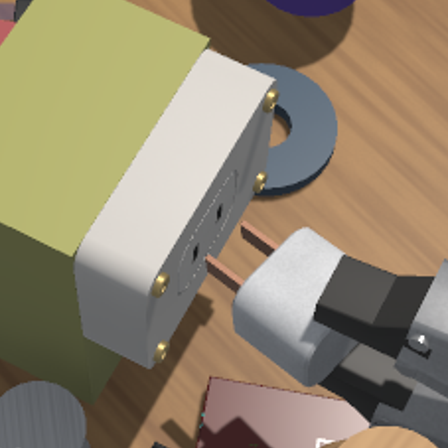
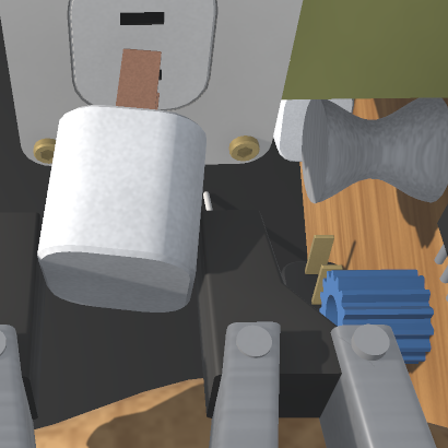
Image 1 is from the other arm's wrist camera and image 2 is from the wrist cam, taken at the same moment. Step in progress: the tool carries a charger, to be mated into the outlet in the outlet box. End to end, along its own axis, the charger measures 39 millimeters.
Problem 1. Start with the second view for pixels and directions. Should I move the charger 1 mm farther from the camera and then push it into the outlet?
Not yet. That move goes the wrong way. Tilt the charger's tail end 7.9° right and 14.7° closer to the camera, pivoting on its tip. Move the charger 1 mm closer to the camera. Then guide it straight in.
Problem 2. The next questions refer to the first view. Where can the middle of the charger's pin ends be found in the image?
(224, 245)
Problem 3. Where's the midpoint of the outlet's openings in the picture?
(207, 232)
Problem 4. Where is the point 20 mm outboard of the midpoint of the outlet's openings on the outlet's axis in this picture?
(280, 267)
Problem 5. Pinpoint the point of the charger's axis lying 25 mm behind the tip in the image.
(302, 302)
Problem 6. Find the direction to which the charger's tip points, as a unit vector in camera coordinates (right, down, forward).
[-0.73, -0.57, 0.38]
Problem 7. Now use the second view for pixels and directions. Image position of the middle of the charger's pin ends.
(142, 72)
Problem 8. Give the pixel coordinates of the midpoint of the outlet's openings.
(141, 48)
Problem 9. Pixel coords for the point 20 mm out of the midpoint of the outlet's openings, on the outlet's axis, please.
(145, 130)
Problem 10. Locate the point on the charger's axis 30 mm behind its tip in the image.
(122, 233)
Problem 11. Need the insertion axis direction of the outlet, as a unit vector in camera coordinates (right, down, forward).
[0.00, -0.80, 0.60]
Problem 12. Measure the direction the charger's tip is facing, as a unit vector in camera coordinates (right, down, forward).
[0.12, -0.92, 0.37]
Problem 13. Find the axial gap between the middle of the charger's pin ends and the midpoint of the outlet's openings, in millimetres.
5 mm
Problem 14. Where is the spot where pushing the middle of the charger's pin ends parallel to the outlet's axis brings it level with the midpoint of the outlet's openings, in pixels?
(141, 52)
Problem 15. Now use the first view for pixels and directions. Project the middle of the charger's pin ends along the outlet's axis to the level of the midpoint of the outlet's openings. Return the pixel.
(205, 236)
